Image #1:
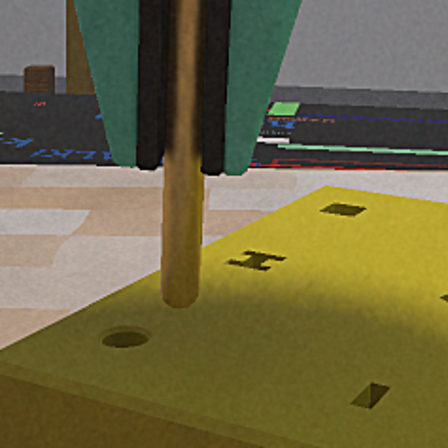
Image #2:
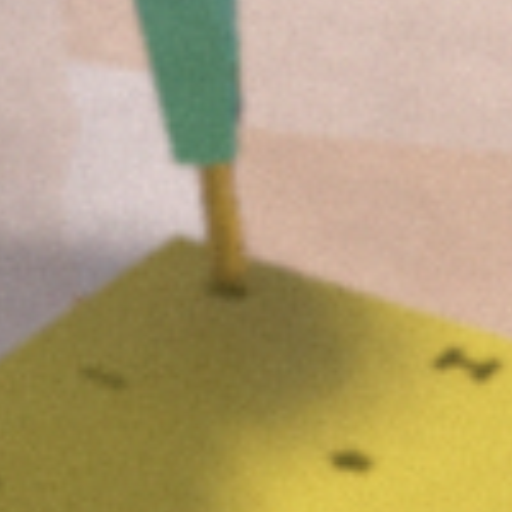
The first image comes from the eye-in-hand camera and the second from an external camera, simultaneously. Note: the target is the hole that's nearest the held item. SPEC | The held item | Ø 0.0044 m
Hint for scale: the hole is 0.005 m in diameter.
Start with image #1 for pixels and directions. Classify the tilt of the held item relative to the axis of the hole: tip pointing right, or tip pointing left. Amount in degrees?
left, 0.6°
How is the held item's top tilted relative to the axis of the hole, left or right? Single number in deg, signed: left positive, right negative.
-0.6
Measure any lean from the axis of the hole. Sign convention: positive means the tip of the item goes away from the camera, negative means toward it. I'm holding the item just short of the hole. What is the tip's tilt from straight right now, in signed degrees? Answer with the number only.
12.9
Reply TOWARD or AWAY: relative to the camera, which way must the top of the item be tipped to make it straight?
AWAY
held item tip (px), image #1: (179,305)
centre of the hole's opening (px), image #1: (125,336)
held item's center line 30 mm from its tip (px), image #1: (188,51)
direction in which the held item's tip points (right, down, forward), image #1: [-0.08, 0.94, 0.32]
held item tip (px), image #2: (231,281)
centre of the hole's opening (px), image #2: (226,287)
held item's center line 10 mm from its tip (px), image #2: (220,203)
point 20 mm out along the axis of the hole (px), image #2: (245,130)
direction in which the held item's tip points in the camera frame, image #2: [0.19, 0.90, 0.38]
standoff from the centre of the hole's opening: 3.7 mm
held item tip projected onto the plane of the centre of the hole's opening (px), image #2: (227,310)
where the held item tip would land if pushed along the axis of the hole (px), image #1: (178,336)
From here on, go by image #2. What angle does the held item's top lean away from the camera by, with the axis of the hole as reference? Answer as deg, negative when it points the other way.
-3.0
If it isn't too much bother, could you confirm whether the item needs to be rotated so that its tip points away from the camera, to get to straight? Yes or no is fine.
No
